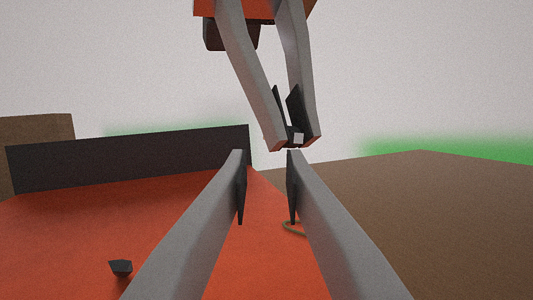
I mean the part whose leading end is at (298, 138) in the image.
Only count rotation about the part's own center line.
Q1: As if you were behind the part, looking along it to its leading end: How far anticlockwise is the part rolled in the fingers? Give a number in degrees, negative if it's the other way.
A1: 10
